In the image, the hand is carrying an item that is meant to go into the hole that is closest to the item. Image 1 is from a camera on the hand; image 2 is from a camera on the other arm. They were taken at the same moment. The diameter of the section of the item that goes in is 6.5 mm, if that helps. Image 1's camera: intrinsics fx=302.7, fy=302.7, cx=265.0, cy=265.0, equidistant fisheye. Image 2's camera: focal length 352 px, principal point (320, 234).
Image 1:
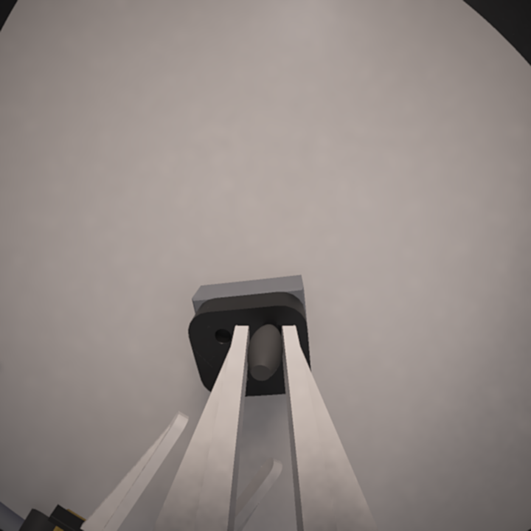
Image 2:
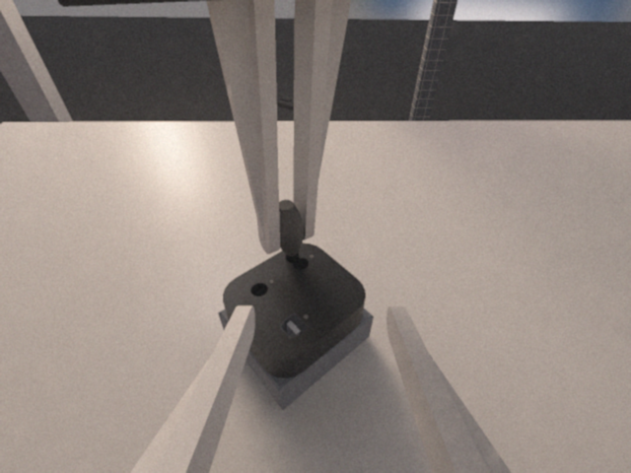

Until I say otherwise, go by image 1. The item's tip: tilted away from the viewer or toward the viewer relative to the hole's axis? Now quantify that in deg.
0 deg

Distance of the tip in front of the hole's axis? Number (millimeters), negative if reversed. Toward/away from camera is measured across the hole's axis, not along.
3.9
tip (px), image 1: (270, 325)
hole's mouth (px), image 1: (275, 332)
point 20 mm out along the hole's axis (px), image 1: (274, 357)
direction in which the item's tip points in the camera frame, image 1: [0.11, -0.29, 0.95]
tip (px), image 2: (292, 258)
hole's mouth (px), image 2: (301, 263)
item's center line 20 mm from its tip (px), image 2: (288, 228)
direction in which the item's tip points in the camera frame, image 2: [0.03, 0.70, 0.72]
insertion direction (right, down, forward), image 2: [-0.02, 0.72, 0.69]
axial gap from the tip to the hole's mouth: 1.5 mm
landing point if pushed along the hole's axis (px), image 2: (292, 260)
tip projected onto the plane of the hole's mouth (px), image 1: (270, 324)
